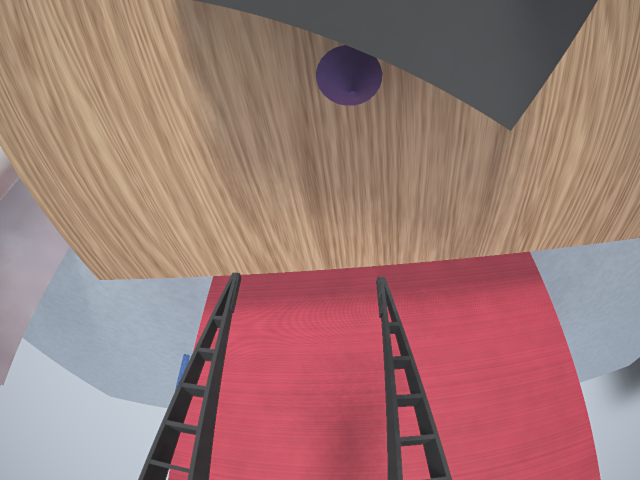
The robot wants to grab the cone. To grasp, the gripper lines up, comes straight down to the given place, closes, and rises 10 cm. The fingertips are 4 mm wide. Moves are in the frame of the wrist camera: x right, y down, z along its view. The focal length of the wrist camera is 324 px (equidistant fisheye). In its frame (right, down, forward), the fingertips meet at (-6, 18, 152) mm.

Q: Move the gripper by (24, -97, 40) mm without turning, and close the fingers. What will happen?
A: The fingers miss it, and close on air.

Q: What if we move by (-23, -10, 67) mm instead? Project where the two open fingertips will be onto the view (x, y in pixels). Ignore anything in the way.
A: (232, 250) and (326, 252)

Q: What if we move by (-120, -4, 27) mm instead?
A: (85, 258) and (163, 263)

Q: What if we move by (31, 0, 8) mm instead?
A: (305, 274) and (432, 276)

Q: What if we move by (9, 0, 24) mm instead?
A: (267, 271) and (385, 273)
